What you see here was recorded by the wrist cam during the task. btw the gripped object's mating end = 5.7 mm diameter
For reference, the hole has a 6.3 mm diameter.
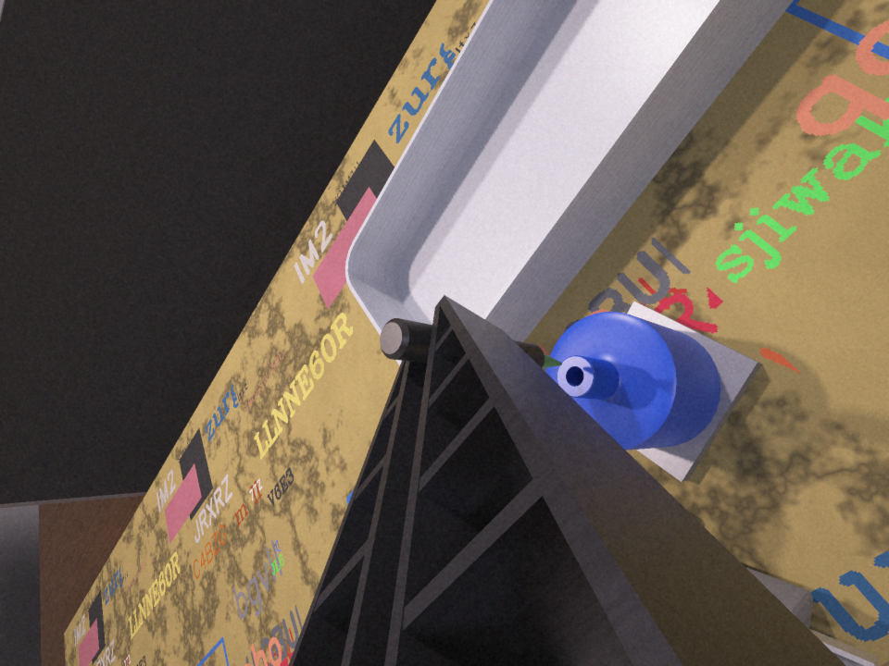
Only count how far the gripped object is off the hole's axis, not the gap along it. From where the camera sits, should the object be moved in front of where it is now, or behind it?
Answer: in front
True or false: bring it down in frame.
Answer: True
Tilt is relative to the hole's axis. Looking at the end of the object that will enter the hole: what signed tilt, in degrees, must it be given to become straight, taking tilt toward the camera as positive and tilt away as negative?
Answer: 3°
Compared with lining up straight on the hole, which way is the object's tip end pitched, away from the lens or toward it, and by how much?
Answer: Away from the lens, 3°
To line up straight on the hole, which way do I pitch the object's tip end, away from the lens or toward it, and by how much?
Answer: Toward the lens, 3°
